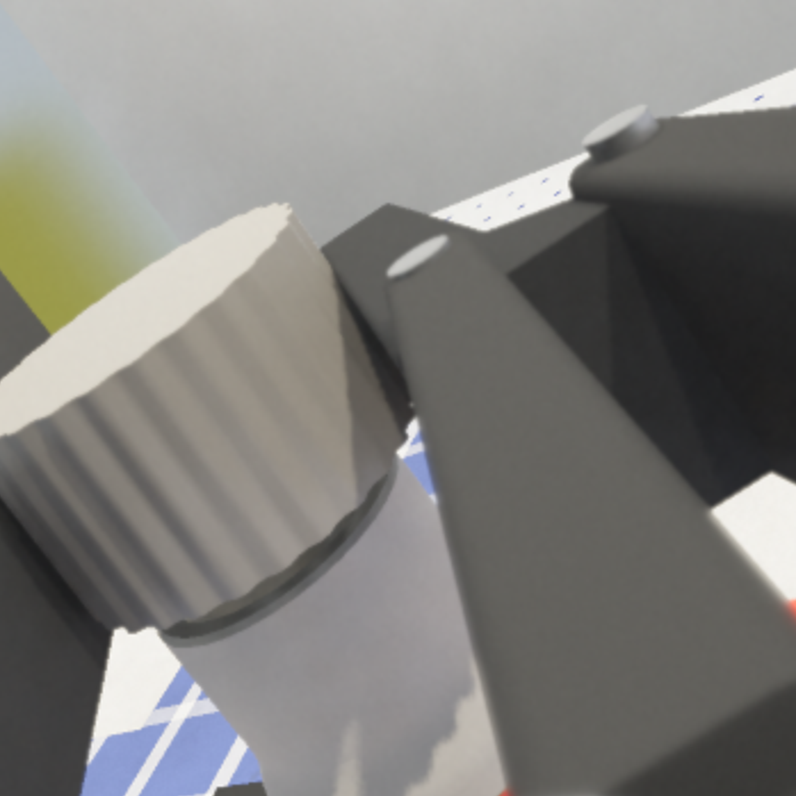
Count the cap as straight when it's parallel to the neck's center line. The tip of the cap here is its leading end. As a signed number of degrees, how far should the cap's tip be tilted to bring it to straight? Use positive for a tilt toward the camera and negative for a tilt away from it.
+2°
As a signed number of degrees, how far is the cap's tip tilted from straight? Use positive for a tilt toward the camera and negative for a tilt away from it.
-2°
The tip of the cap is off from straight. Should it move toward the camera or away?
toward
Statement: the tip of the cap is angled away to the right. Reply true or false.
false
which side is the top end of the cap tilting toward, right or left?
right
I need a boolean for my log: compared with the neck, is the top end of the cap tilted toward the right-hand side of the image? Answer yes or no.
yes
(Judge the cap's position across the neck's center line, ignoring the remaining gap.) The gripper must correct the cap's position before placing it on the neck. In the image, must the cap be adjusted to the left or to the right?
To the left
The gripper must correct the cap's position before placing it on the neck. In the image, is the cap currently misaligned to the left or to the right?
To the right
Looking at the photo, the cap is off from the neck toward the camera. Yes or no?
Yes
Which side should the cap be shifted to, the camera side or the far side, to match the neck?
The far side, 9.3 mm.
